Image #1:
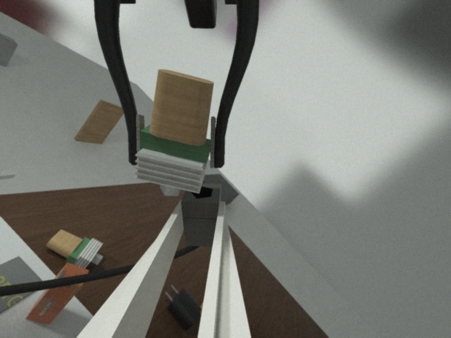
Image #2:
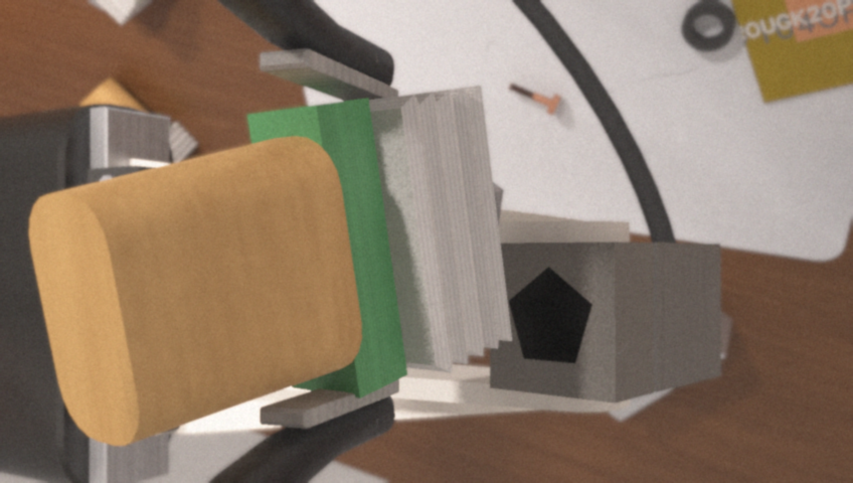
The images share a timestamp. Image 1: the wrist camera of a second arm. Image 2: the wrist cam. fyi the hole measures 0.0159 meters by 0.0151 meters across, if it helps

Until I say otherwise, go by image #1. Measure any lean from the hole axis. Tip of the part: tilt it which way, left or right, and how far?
12° to the right
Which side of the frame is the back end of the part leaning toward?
Right
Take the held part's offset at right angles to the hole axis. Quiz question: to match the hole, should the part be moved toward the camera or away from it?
Away from it
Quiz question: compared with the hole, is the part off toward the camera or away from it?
Toward it
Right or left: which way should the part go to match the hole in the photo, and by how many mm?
Right, 20 mm
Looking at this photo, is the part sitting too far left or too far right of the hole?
It's sitting too far left.
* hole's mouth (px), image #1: [202, 192]
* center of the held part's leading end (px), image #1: [171, 190]
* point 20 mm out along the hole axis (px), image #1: [201, 166]
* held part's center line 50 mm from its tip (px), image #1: [181, 113]
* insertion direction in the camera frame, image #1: [-0.01, 0.88, 0.47]
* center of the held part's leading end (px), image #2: [472, 204]
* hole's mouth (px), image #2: [548, 318]
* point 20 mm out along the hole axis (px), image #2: [471, 326]
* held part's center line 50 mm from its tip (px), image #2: [226, 278]
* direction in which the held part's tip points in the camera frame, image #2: [0.62, -0.21, 0.75]
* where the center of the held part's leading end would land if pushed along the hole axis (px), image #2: [498, 205]
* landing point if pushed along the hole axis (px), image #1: [172, 199]
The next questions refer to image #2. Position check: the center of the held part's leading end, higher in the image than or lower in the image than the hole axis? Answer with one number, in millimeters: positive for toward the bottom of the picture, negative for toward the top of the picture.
-19
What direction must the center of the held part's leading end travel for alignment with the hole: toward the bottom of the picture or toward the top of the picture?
down
